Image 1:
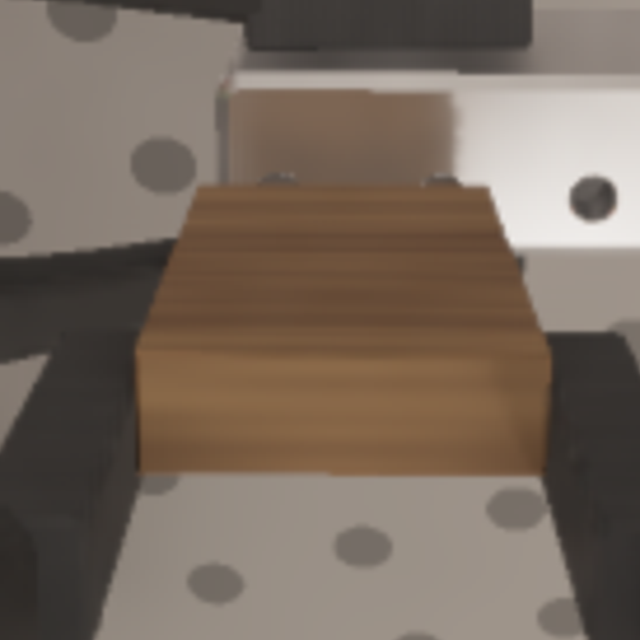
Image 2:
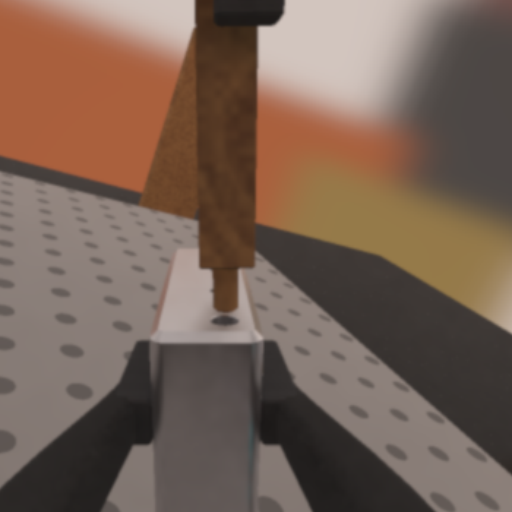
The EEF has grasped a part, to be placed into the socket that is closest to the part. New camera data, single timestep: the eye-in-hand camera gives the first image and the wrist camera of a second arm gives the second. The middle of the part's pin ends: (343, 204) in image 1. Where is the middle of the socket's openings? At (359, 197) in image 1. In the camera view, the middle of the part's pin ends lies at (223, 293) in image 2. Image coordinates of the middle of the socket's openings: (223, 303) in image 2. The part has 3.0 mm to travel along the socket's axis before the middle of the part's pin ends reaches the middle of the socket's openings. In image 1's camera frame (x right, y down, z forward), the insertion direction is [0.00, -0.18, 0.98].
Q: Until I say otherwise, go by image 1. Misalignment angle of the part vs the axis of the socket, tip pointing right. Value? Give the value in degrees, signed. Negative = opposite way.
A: 0
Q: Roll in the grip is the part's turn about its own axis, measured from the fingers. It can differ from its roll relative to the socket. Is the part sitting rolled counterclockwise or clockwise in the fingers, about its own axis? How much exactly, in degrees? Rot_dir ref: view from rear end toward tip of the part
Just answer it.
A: 0 degrees
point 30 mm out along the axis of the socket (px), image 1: (362, 276)
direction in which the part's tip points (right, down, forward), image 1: [0.01, -0.17, 0.99]
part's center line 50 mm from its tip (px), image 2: (223, 41)
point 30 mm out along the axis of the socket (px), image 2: (224, 164)
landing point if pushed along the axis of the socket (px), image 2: (223, 306)
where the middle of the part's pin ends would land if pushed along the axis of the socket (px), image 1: (343, 198)
